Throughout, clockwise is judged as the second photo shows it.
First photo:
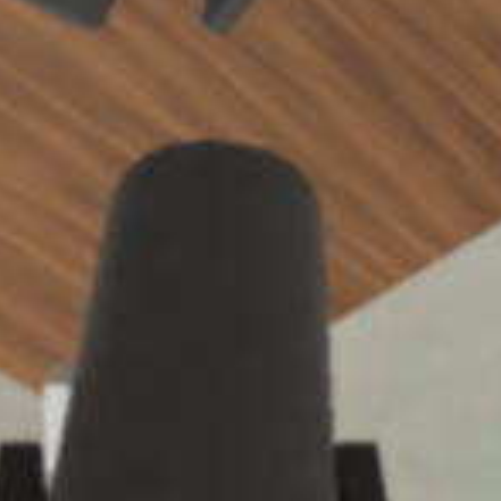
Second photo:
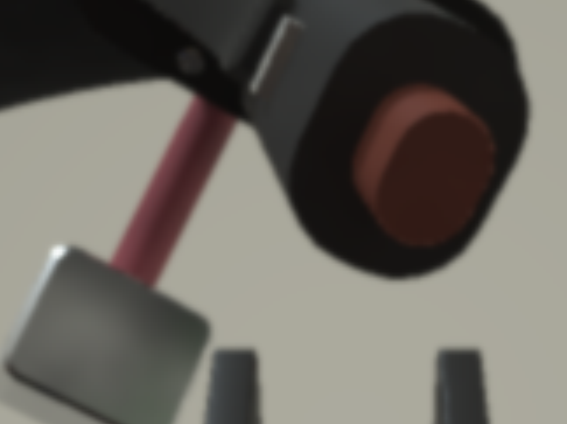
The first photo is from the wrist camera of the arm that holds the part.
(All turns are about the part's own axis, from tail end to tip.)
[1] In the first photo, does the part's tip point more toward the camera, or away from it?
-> away
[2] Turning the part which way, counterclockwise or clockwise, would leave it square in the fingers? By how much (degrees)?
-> 4° clockwise
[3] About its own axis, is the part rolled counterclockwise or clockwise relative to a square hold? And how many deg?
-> 4° counterclockwise
